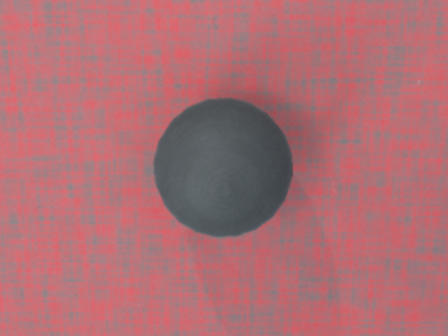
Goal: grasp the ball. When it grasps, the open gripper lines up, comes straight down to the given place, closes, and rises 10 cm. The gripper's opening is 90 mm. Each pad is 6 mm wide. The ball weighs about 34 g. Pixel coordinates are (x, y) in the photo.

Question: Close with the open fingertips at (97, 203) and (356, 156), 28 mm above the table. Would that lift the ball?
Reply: Yes.
